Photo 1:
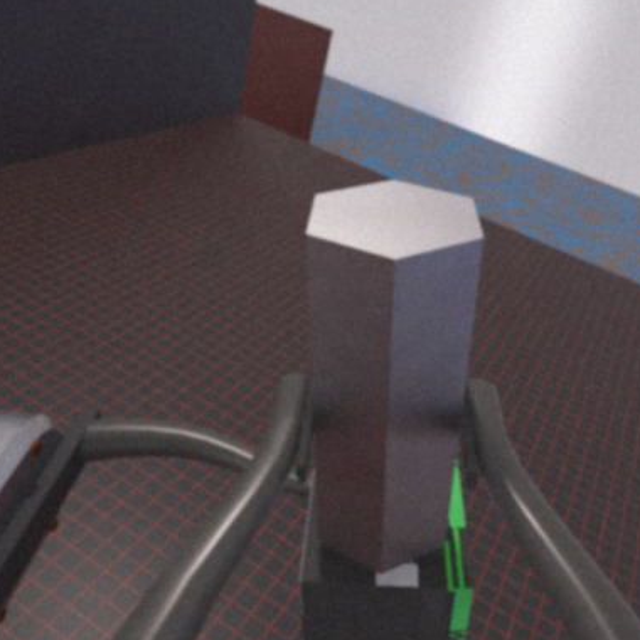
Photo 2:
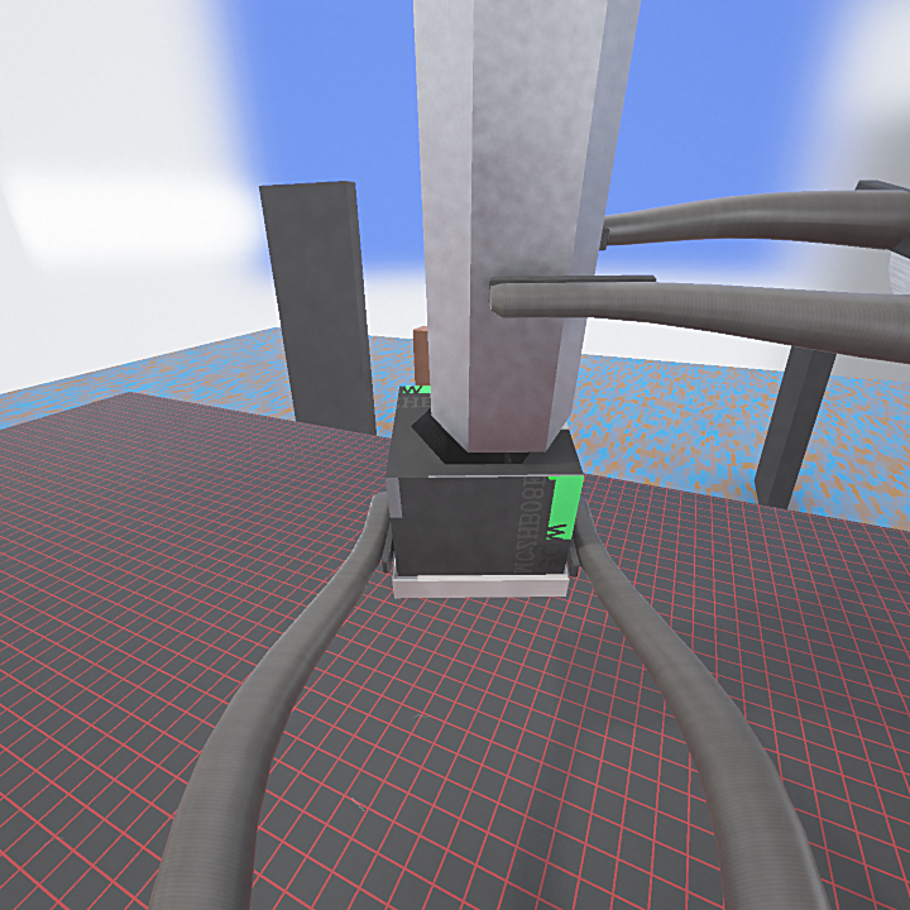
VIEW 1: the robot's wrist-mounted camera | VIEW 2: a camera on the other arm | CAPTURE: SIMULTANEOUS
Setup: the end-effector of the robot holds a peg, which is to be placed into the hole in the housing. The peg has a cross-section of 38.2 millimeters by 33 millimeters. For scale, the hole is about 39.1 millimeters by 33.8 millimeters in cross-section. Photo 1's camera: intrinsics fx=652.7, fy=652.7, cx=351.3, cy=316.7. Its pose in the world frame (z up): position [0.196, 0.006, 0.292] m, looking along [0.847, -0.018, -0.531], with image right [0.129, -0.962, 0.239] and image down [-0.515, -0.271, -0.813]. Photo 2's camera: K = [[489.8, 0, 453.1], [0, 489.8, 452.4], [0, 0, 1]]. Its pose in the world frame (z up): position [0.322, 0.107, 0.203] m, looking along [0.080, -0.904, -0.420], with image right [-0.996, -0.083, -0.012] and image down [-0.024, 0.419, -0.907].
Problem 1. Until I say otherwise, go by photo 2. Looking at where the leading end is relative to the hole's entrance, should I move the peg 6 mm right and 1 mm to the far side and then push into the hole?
Not yet. That move goes the wrong way. Move the peg 6 mm left and 1 mm to the far side. Then slide it straight in.
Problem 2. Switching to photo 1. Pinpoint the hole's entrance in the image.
[385, 508]
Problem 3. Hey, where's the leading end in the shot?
[381, 513]
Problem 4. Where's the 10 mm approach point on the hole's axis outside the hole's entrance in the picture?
[386, 483]
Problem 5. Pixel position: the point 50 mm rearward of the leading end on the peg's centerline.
[387, 365]
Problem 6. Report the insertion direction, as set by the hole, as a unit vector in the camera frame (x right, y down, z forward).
[0.00, 0.84, 0.54]
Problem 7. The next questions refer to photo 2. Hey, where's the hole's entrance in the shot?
[480, 425]
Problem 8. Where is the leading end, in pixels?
[501, 414]
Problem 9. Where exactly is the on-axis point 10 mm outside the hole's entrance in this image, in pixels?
[481, 394]
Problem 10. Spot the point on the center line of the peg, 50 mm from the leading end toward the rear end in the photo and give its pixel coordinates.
[513, 216]
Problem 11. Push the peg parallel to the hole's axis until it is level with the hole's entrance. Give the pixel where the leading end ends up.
[500, 427]
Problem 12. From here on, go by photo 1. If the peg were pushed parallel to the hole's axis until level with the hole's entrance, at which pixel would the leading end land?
[381, 524]
